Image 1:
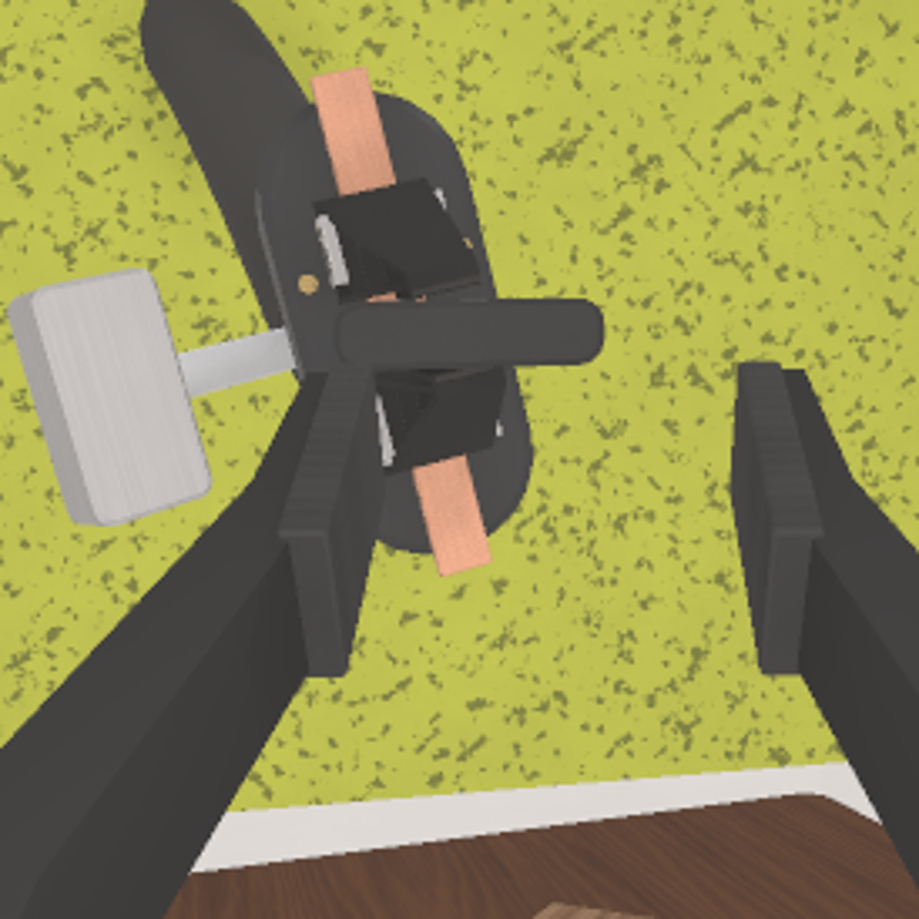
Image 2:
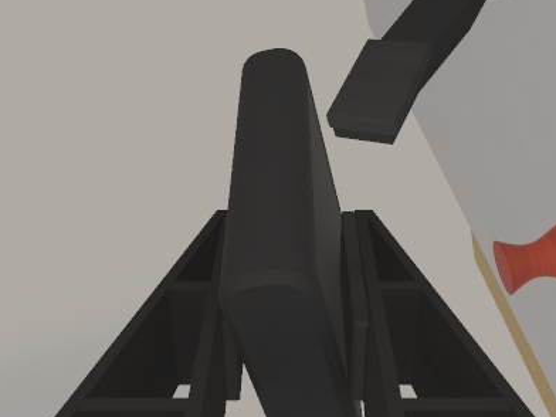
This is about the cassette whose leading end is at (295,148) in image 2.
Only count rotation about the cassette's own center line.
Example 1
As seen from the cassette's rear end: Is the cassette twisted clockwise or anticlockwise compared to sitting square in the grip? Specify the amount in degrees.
12° anticlockwise
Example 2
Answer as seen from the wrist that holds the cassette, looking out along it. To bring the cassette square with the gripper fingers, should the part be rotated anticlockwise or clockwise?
clockwise
